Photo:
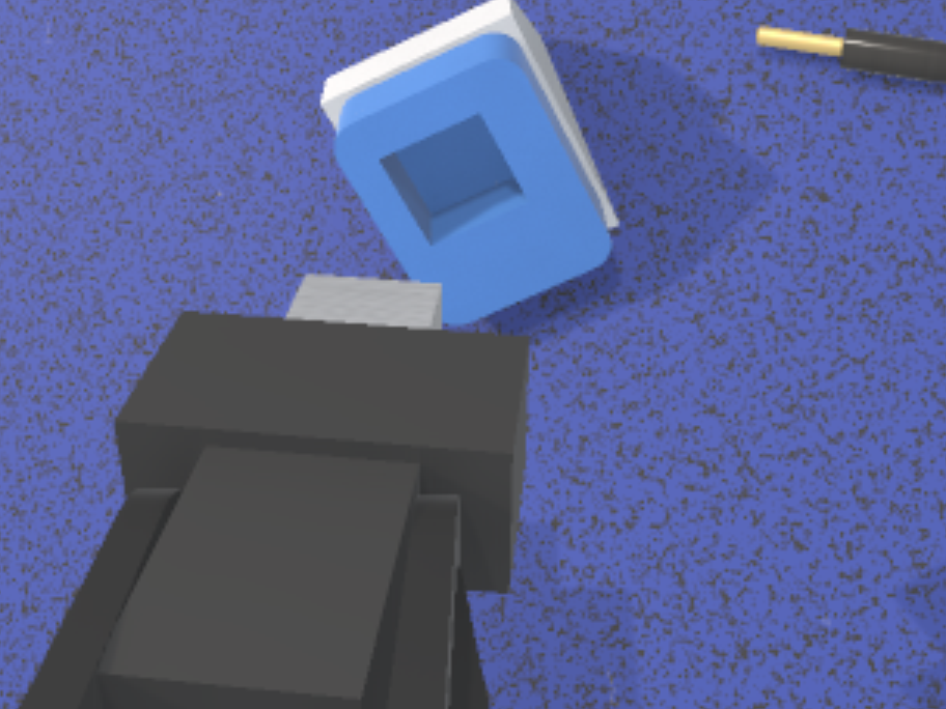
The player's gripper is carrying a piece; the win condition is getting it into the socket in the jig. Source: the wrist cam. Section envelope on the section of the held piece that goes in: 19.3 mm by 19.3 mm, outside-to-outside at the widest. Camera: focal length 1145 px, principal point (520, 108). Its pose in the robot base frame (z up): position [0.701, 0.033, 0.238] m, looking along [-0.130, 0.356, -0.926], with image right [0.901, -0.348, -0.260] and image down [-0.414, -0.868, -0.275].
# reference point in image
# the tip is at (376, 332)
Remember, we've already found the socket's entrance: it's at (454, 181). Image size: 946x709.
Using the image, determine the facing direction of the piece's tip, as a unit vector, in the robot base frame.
[0.14, 0.65, -0.75]
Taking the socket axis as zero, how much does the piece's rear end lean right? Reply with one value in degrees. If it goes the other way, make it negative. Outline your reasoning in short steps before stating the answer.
Tip at (376, 332)
50 mm back along its center line: (278, 616)
If it were straight, that would be at (349, 615)
The difference has a component of 72.2 px left
At about 9.7 px/mm, that's 72.2 / 9.7 = 7.4 mm
Its rear end leans asin(7.4 / 50) = 9° that way, so its tip points right
Final answer: -9
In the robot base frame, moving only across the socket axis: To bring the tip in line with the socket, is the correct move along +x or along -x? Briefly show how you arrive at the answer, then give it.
Move right ≈ 11.7 mm, along [0.87, -0.35, -0.35]
Move farther from the camera ≈ 5.8 mm, along [-0.49, -0.62, -0.61]
x: 11.7 × 0.87 + 5.8 × -0.49 = 7.3 mm
Final answer: +x
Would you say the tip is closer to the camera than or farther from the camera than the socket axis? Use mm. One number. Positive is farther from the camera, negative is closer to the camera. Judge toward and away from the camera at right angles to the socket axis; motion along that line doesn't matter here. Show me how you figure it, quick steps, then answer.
Tip at (376, 332), socket at (454, 181)
Gap along the axis ≈ 58.6 mm
Pushed straight in, it lands at (394, 151)
Its miss has a component of 27.1 px closer to the camera
Scale that way ≈ 4.64 px/mm
Offset = 27.1 / 4.64 = 5.8 mm
Final answer: -5.8
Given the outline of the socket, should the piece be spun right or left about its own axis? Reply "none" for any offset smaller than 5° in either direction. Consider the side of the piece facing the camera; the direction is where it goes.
Left
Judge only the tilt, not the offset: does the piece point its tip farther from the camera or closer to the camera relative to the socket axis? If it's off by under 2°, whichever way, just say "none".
none
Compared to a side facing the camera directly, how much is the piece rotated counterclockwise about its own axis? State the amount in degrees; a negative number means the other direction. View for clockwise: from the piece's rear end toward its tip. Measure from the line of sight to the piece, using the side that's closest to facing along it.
17
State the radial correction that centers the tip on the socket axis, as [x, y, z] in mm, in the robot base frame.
[7.3, -7.8, -7.6]
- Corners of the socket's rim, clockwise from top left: (378, 159), (479, 112), (528, 202), (430, 246)
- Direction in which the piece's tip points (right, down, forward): [0.09, -0.42, 0.90]
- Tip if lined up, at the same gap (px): (456, 367)
